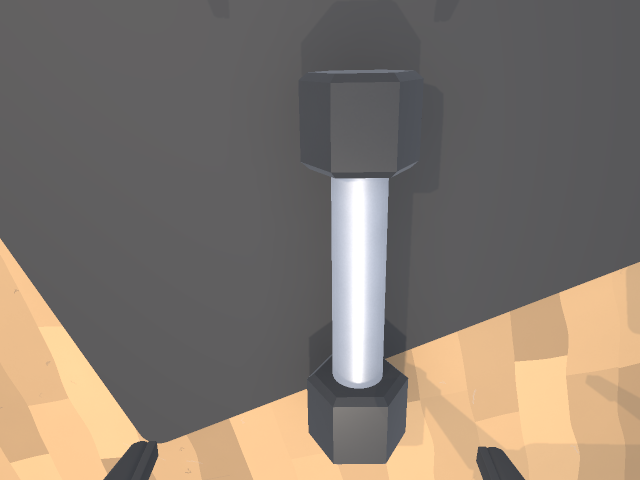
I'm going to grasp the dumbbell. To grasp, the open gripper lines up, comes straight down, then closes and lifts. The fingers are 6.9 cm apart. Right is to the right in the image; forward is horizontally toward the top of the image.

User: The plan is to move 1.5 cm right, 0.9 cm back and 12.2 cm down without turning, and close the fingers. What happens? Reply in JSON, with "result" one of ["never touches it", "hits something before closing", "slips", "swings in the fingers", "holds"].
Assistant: {"result": "holds"}

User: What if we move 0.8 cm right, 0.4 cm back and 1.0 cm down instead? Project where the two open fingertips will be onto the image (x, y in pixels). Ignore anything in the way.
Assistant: [207, 428] and [496, 433]
